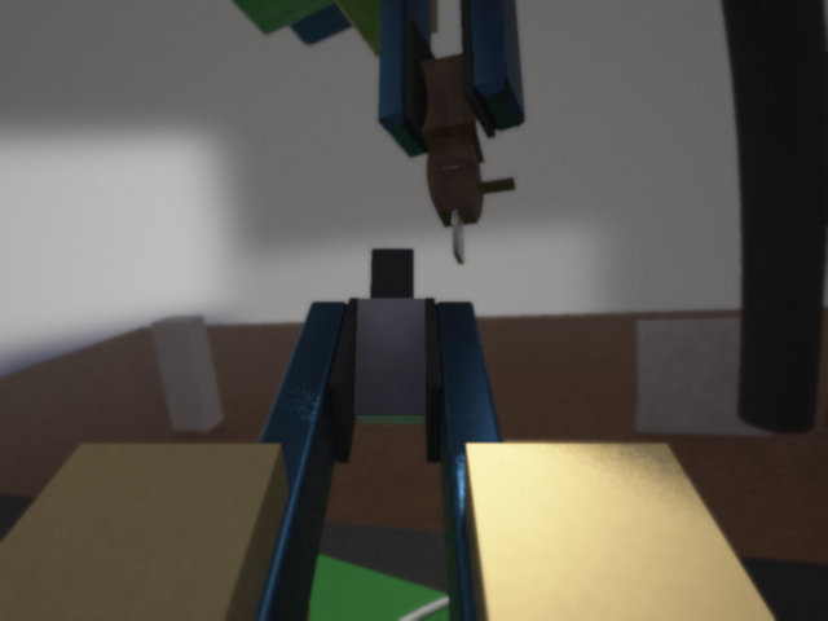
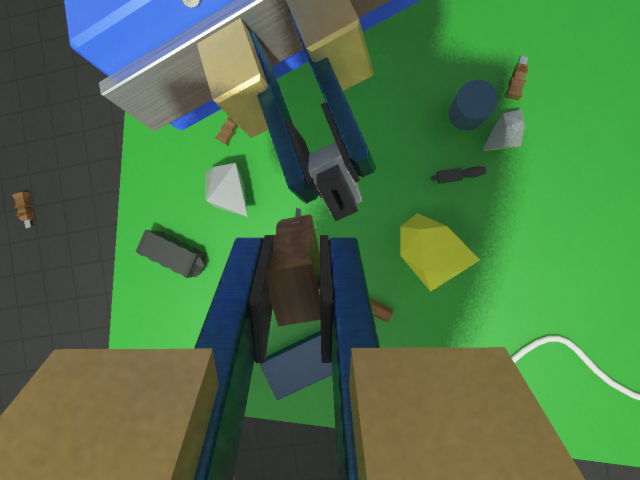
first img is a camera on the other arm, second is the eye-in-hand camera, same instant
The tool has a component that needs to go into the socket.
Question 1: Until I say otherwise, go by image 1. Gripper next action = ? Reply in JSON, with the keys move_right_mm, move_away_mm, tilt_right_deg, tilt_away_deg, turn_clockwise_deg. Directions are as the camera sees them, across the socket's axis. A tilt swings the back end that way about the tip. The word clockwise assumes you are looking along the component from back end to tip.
{"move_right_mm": -10.0, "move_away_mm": -0.1, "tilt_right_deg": 0, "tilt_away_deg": 1, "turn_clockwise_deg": -15}
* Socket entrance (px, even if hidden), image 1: [394, 261]
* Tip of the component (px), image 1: [458, 259]
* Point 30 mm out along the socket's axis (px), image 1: [396, 100]
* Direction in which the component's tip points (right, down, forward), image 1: [0.01, 0.96, -0.28]
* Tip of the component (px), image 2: [300, 215]
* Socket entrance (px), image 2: [337, 199]
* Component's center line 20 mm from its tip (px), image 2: [297, 257]
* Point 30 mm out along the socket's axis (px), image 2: [347, 266]
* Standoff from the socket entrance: 0.2 mm
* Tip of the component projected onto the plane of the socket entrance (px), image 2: [300, 215]
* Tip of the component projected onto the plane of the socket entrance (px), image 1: [458, 260]
